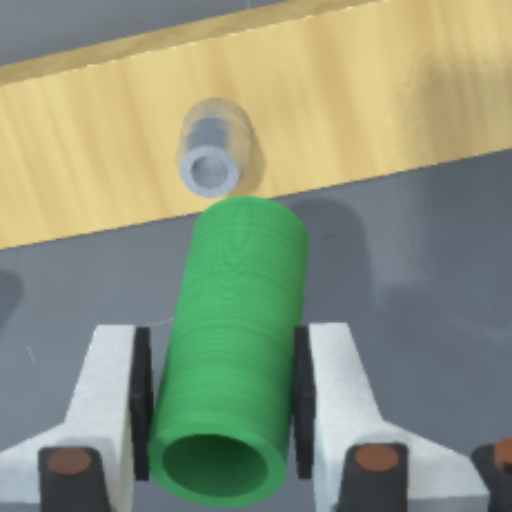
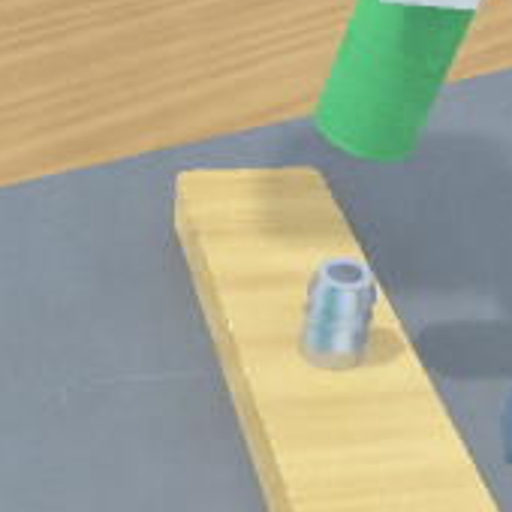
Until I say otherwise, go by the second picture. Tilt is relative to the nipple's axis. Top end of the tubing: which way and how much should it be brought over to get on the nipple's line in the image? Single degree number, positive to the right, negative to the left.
-11.7°

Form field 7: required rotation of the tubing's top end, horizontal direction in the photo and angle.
Left, 11.7°

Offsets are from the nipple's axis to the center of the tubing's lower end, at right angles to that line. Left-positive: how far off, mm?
1.6 mm

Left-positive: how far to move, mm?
-1.6 mm

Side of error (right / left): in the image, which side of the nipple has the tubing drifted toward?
Left

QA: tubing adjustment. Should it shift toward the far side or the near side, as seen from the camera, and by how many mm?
Near side, 8.2 mm

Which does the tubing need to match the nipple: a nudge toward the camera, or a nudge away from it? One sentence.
It needs a nudge toward the camera.

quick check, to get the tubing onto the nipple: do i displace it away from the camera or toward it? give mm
toward the camera, 8.2 mm
